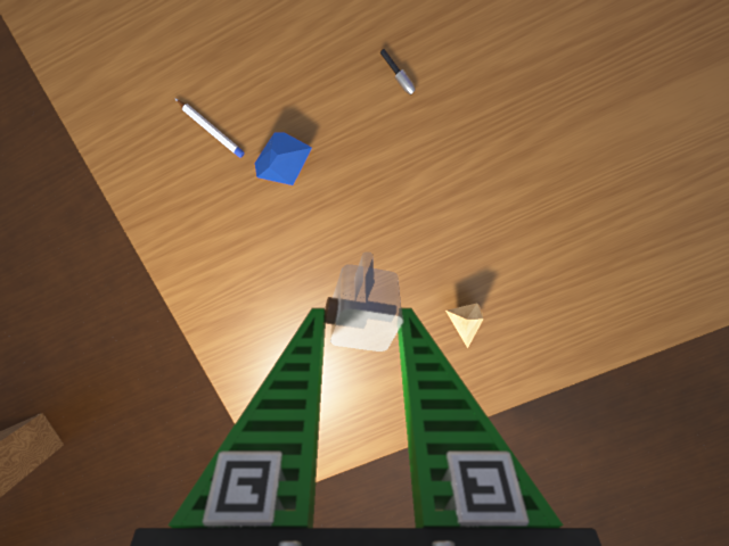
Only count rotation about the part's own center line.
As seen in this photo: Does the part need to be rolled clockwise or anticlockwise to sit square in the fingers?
anticlockwise
